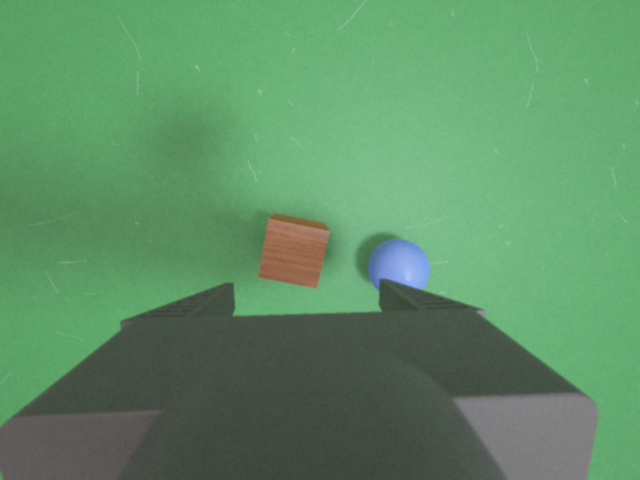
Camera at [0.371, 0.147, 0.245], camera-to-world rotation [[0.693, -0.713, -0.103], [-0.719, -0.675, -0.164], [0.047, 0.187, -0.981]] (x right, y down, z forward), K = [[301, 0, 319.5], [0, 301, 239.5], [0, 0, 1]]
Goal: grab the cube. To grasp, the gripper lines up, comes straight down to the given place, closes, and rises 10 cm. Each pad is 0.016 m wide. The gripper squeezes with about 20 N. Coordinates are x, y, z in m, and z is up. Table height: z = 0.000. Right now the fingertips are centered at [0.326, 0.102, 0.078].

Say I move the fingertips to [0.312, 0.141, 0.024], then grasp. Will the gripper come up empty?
Yes

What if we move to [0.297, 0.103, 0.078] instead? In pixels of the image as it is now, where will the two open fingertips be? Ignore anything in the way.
[200, 329] and [343, 324]

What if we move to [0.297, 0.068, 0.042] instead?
[255, 335] and [371, 331]

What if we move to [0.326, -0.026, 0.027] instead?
[369, 374] and [470, 370]

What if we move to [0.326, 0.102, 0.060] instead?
[240, 285] and [371, 282]

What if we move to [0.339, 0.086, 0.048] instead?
[276, 282] and [398, 279]

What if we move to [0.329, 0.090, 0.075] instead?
[255, 302] and [394, 298]

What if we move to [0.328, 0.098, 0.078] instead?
[241, 298] and [385, 294]

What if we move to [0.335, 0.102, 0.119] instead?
[226, 316] and [414, 310]
